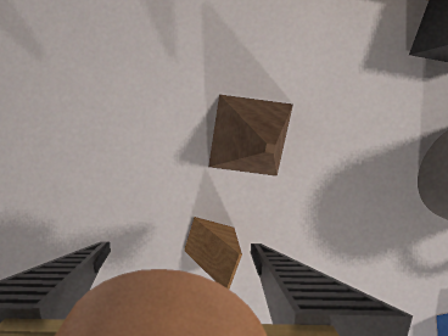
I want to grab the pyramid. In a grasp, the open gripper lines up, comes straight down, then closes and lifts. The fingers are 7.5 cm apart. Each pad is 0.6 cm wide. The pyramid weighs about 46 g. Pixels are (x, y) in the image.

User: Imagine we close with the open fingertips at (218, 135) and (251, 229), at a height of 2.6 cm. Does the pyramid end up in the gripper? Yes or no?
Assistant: No
